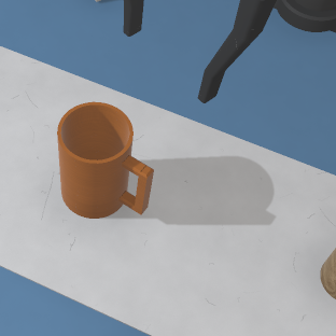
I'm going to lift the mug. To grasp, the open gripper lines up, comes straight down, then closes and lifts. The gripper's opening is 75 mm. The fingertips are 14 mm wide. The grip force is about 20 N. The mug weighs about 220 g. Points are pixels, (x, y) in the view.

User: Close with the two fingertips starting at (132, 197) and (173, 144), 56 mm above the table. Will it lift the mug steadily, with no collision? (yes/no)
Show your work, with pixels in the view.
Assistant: Way in: clear.
The fingers overlap it by 35 mm from their tips.
Width at the pads: 15 mm
Once gripped, the pads press on it head-on.
Weight: about 220 g
Center of mass: (100, 169), 48 mm horizontally from the middle of where it's gripped
The pads can hold that.
Answer: yes
